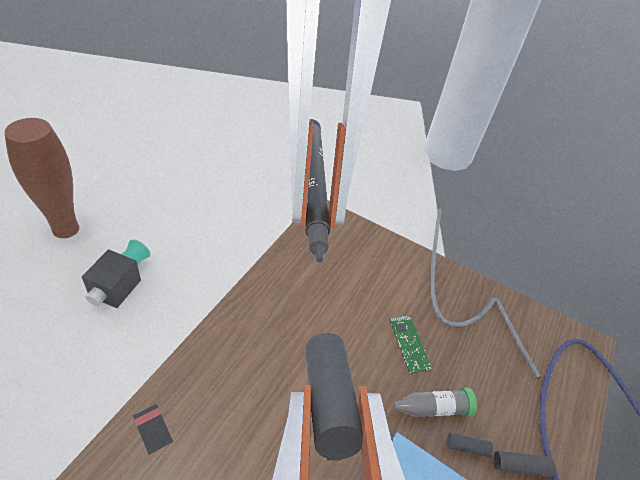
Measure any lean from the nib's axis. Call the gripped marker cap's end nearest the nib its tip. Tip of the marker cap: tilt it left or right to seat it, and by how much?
Right by 3.5°
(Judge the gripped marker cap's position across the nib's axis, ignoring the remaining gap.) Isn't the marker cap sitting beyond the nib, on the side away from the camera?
Yes
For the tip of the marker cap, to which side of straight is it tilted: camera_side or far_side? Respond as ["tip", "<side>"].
["tip", "far_side"]
